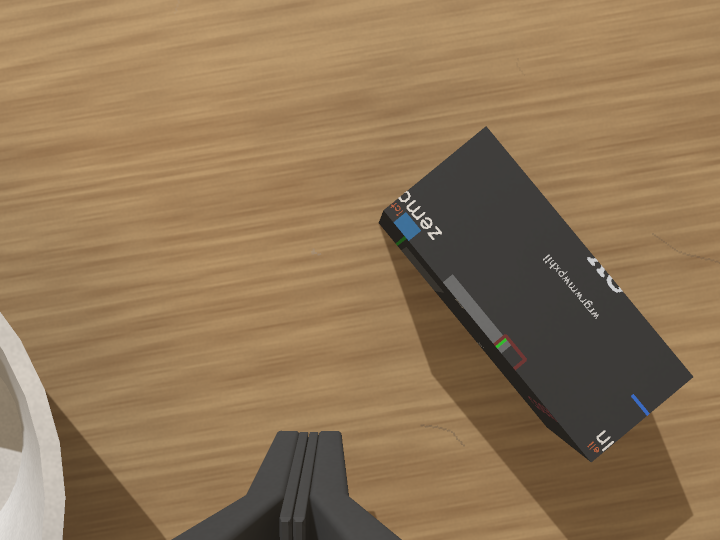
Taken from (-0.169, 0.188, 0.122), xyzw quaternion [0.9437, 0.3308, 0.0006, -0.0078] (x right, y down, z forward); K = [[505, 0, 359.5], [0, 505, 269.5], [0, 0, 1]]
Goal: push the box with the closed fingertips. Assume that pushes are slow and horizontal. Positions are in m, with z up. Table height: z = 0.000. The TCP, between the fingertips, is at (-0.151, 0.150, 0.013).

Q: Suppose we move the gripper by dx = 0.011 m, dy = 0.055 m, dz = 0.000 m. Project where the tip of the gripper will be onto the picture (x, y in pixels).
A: (506, 304)

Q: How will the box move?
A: It slides along with almost no turn.

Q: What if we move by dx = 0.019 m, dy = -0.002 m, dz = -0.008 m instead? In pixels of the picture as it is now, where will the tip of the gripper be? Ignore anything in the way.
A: (373, 515)
